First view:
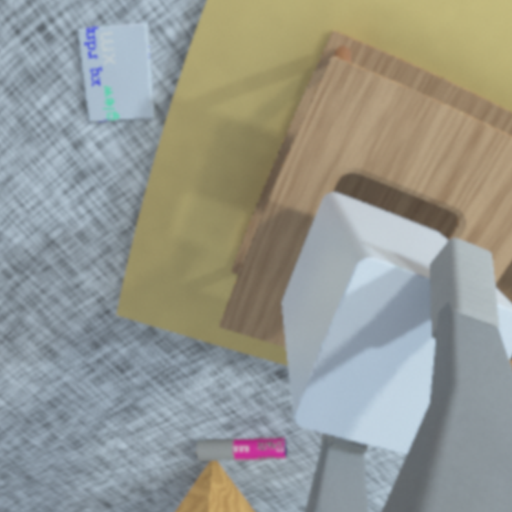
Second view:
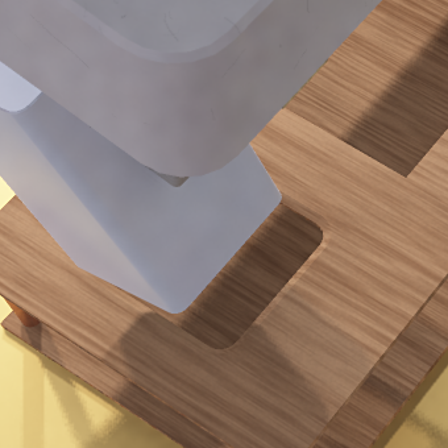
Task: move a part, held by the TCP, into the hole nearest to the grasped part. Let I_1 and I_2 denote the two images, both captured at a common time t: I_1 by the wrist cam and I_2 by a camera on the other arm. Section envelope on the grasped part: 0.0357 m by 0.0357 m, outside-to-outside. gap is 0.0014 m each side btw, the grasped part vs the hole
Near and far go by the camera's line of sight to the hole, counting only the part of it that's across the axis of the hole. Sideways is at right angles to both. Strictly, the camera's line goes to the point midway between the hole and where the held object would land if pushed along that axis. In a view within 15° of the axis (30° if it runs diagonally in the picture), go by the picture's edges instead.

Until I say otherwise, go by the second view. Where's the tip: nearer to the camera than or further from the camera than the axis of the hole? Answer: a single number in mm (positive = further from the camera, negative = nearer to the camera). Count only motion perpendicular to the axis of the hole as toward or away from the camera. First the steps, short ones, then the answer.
The second view: tip at (178, 230), hole at (211, 249)
The first view: tip at (362, 271), hole at (377, 246)
Let g be the gap along the axis, d the offset away from the second view's camera, and s the offset to the right in the second view
s ≈ -4.8 mm
In the second view it looks 6.5 mm out along the axis: 0.55 g + 0.84 d + 0.01 s = 6.5
In the first view it looks 6.4 mm out along the axis: 0.54 g - 0.41 d + 0.73 s = 6.4
Solving: g = 16.2 mm, d = -2.8 mm
Answer: -2.8

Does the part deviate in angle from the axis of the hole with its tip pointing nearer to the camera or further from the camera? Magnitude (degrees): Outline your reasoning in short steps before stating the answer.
If it were straight, the part would be seen about 34° from end-on
It's seen about 50° from end-on
Its back end leans 50 - 34 = 16° further from the camera, so its tip points nearer to the camera
Answer: Nearer, 16°

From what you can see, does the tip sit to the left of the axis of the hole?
Yes

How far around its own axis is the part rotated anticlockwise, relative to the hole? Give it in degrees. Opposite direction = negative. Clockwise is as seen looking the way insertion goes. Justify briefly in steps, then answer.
Across its tip, its midline runs from (124, 290) to (231, 172)
Matched to the hole, that would run from (124, 290) to (231, 172)
So it's rolled about 0°
Answer: 0

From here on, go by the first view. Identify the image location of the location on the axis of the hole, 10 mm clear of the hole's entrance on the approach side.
(379, 265)

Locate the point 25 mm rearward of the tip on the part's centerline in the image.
(378, 304)

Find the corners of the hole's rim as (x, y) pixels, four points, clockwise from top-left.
(344, 169), (464, 218), (405, 312), (294, 274)

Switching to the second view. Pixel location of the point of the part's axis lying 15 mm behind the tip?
(145, 184)

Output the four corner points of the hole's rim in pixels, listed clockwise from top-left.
(201, 152), (330, 230), (223, 354), (91, 269)

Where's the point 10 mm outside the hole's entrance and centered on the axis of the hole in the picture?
(202, 226)

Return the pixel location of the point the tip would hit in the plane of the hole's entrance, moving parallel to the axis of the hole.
(196, 267)

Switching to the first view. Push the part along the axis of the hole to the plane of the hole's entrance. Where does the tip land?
(360, 240)
